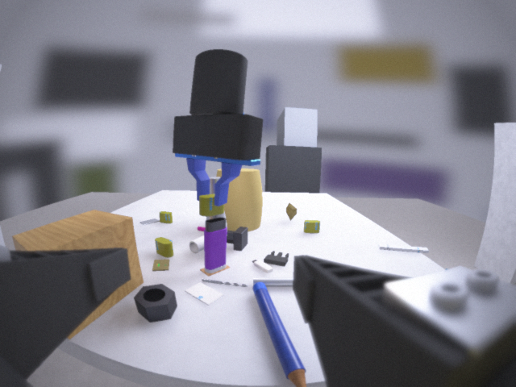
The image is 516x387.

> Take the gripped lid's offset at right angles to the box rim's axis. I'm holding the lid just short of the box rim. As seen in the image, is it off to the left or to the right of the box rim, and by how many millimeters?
To the left, 5 mm
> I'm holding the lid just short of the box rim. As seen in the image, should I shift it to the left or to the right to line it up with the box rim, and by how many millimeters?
To the right, 5 mm
